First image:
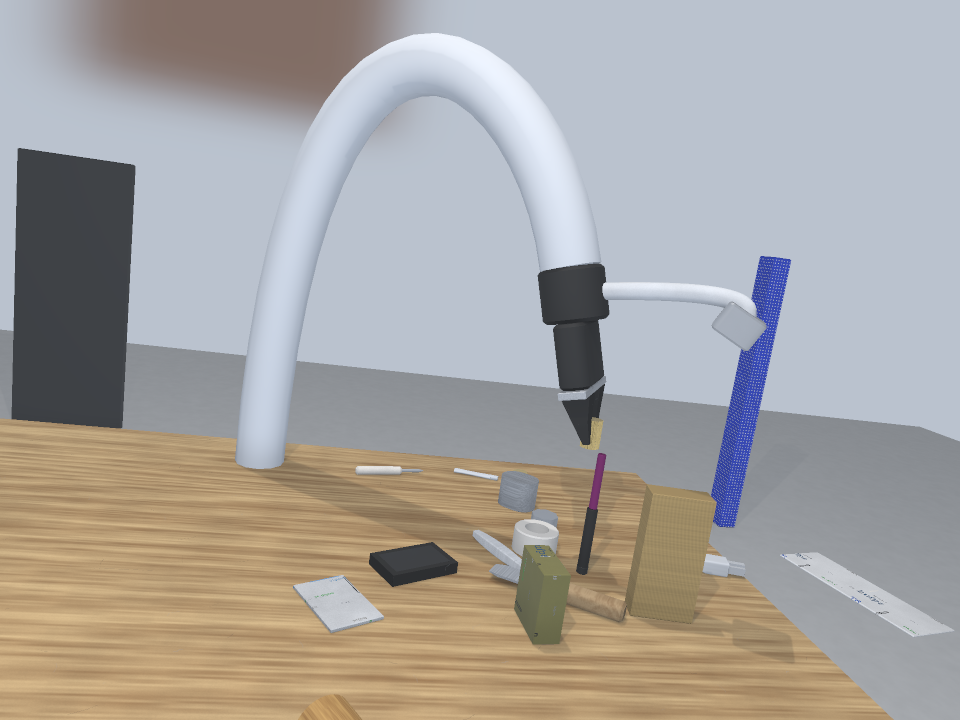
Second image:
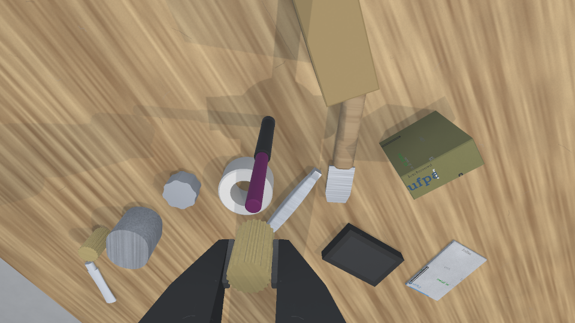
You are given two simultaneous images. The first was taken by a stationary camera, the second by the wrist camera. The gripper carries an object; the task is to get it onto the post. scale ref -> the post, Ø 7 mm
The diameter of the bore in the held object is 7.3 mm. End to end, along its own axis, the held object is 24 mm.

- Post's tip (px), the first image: [602, 454]
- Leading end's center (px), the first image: [589, 447]
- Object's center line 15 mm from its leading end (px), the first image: [592, 429]
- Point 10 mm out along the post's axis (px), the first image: [604, 442]
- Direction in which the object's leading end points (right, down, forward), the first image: [-0.13, 0.98, 0.15]
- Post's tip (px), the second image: [253, 206]
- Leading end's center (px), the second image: [255, 233]
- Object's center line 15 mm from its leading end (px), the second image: [251, 259]
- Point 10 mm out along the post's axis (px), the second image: [250, 221]
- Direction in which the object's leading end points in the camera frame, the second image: [0.02, -0.46, 0.89]
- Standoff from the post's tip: 3.6 mm
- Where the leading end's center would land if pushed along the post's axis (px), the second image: [256, 228]
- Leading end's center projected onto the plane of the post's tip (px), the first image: [588, 451]
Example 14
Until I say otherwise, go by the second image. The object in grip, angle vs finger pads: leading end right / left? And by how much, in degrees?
1 degree right
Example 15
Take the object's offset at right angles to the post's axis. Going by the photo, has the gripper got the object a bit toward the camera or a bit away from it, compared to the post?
A bit away from the camera, 11.0 mm.
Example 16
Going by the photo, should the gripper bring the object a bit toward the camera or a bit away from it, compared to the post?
A bit toward the camera, 11.0 mm.
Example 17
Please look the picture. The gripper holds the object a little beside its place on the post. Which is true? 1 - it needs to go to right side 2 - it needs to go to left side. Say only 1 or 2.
2
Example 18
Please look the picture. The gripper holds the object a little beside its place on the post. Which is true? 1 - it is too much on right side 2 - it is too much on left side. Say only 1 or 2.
1
